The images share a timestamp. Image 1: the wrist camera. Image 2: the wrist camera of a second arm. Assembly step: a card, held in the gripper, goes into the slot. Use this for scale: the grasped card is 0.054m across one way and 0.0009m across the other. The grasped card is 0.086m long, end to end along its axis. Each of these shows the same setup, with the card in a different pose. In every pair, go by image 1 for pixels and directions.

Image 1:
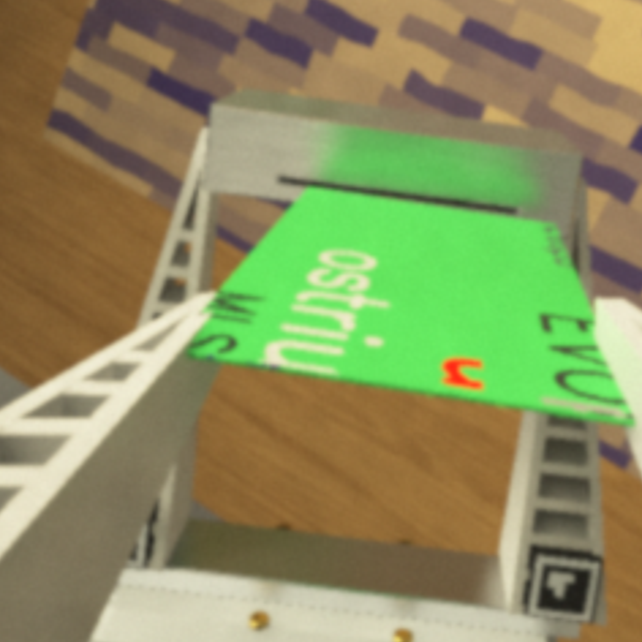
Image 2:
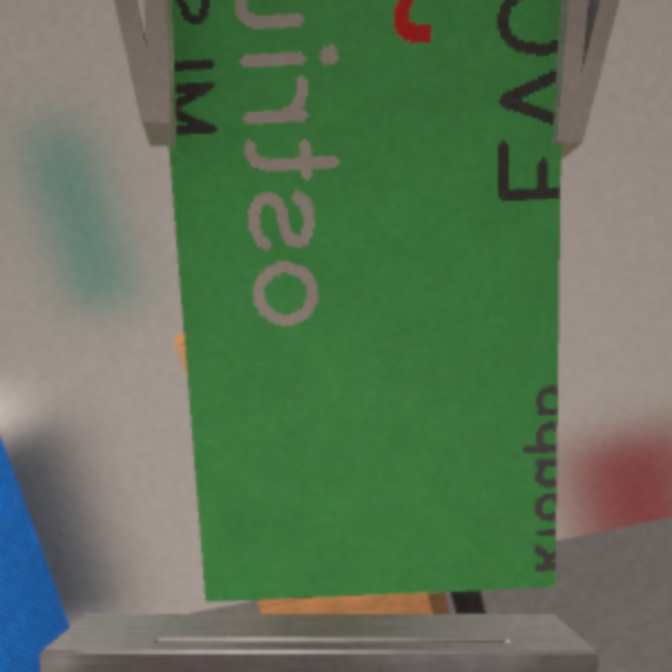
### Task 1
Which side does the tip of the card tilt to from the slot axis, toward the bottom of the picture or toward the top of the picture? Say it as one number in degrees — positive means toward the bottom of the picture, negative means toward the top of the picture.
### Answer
0

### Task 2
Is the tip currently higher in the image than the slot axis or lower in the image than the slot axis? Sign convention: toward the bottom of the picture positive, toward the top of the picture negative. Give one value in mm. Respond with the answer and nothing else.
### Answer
1

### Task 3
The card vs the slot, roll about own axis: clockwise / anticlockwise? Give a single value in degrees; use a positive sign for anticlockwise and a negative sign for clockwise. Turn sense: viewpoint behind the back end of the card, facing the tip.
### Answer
0

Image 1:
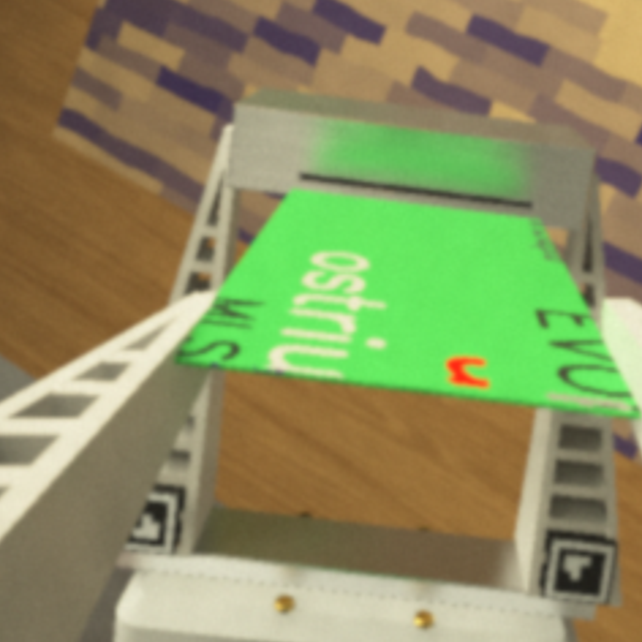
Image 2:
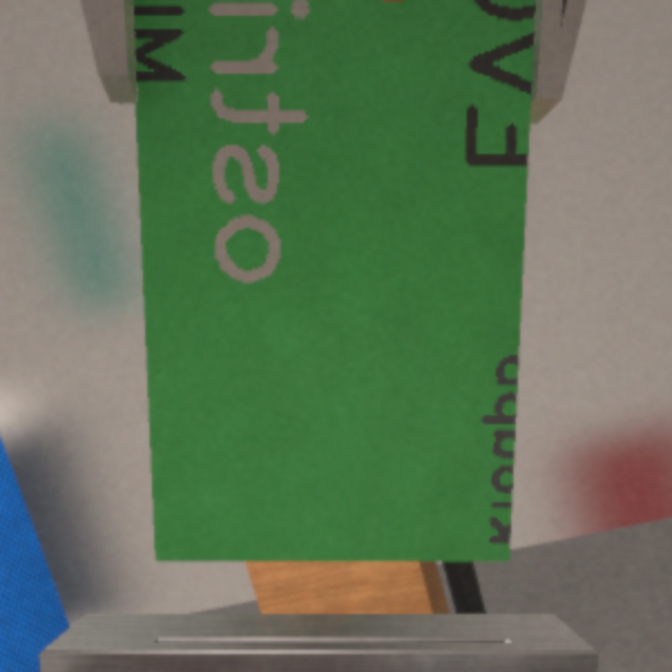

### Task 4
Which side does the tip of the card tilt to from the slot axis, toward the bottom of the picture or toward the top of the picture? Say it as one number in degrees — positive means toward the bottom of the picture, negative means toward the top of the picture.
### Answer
0

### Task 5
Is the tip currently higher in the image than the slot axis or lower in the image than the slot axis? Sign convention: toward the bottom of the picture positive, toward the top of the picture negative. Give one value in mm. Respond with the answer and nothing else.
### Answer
0

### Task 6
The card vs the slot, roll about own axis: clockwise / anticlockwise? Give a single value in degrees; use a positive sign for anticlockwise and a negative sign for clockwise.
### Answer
0

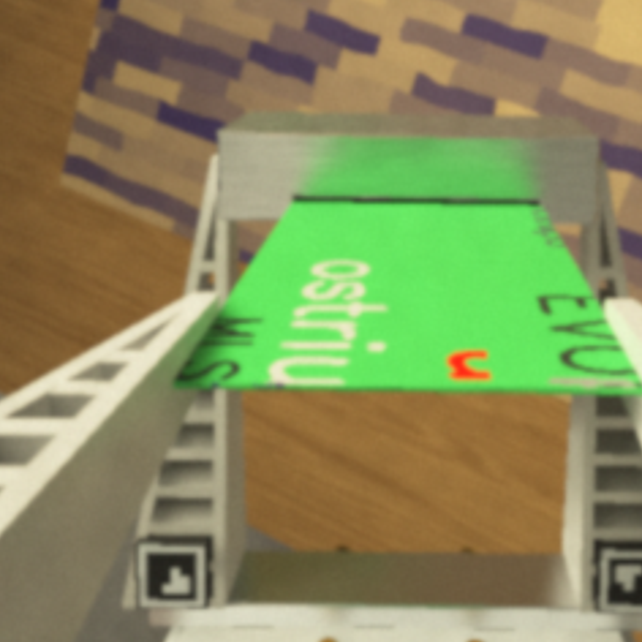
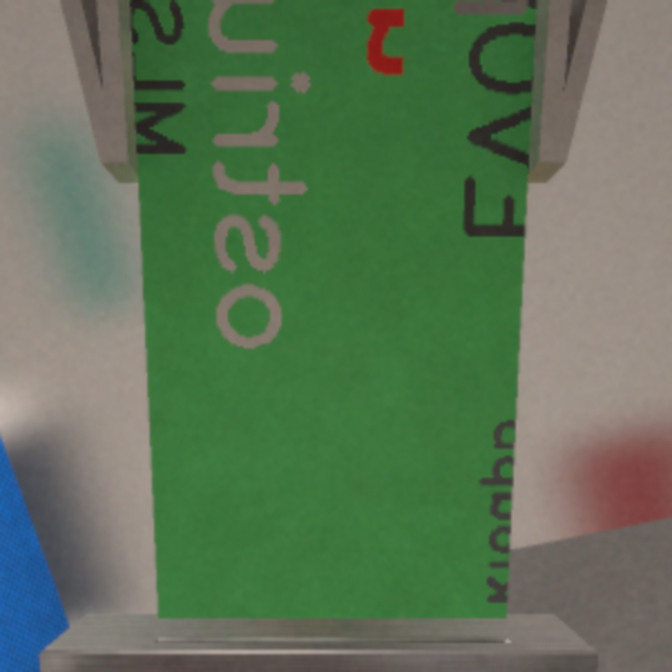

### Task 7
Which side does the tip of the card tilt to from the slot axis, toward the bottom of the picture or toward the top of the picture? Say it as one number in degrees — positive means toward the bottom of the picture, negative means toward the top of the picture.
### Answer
0

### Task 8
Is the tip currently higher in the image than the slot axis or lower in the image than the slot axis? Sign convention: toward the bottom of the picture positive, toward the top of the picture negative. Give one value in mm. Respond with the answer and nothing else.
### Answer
0

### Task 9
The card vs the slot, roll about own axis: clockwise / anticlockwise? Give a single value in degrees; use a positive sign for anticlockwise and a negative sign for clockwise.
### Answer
0
